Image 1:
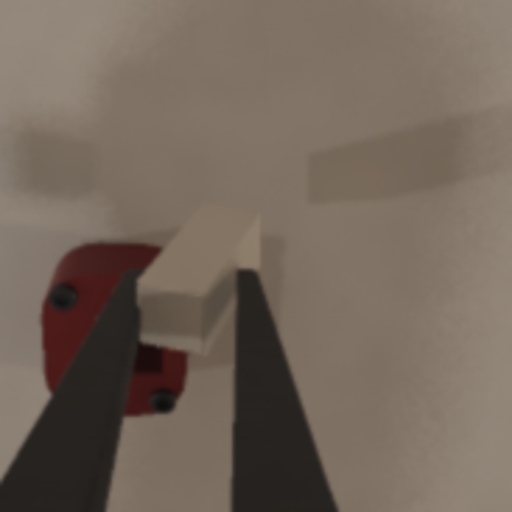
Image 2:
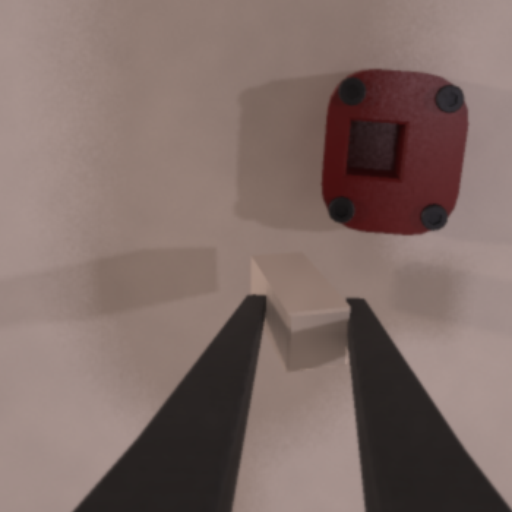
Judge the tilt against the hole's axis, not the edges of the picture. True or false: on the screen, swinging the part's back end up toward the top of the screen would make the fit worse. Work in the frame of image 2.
False

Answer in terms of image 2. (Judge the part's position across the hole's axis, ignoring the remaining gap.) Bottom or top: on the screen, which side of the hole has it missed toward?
bottom

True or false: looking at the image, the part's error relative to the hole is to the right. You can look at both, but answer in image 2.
False

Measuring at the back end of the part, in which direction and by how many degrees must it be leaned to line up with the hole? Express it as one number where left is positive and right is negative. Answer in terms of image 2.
+19°

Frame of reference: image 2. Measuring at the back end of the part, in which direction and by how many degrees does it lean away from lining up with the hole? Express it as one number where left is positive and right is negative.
-19°

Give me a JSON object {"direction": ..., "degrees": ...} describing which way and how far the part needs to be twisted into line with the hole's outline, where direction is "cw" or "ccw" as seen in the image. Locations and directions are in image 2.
{"direction": "cw", "degrees": 2}
